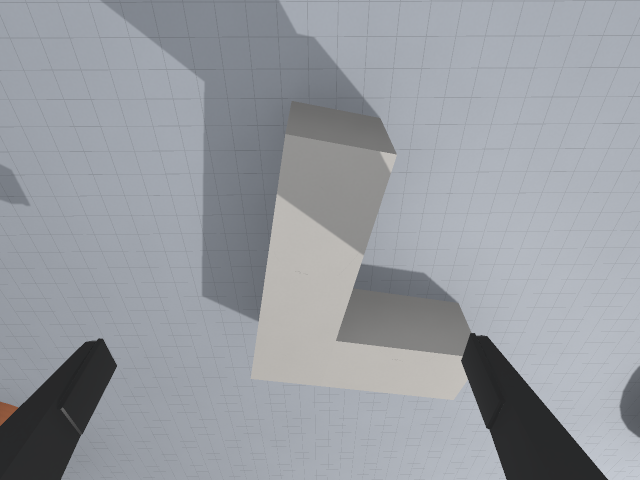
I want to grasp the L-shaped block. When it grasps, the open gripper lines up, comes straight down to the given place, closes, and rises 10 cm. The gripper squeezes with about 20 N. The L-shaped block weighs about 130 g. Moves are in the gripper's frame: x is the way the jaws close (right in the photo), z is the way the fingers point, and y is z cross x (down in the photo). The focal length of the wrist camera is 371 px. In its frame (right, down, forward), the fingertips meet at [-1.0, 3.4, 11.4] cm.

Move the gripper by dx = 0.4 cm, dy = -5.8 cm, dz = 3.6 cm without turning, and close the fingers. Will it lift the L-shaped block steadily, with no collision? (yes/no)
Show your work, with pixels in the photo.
Open fingertips: [114, 126] and [483, 121]
Their height above the table: 1.1 cm
Way in: clear.
The fingers overlap it by 1.9 cm from their tips.
Width at the pads: 2.9 cm
Once gripped, the pads press on it head-on.
Weight: about 130 g
Center of mass: [342, 295], 6.5 cm horizontally from the middle of where it's gripped
The pads can hold that.
Answer: yes

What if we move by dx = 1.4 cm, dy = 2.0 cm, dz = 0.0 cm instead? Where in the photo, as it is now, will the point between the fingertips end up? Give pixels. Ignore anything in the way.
[332, 387]

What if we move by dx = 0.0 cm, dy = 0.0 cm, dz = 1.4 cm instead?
[290, 315]
